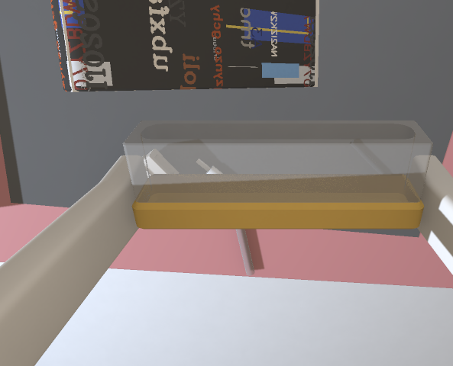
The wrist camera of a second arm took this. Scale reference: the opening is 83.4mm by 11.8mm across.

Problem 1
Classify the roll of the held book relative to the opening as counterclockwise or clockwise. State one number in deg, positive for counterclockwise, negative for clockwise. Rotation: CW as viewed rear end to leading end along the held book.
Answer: 38
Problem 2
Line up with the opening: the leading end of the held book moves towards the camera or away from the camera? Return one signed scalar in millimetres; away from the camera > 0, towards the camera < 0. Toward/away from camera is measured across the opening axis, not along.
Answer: -10.9
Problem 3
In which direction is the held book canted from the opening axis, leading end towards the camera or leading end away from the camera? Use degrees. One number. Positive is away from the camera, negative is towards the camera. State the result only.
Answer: -16
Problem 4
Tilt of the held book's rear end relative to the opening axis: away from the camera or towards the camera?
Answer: Away
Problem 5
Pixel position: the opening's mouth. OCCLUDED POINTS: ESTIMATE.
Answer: (278, 131)
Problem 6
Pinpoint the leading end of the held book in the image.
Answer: (211, 88)
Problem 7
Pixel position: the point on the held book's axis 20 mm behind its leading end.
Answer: (208, 20)
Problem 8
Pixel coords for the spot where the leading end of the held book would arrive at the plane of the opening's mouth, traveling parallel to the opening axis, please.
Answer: (214, 120)
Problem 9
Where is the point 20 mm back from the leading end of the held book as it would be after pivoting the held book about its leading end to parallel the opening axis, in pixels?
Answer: (205, 20)
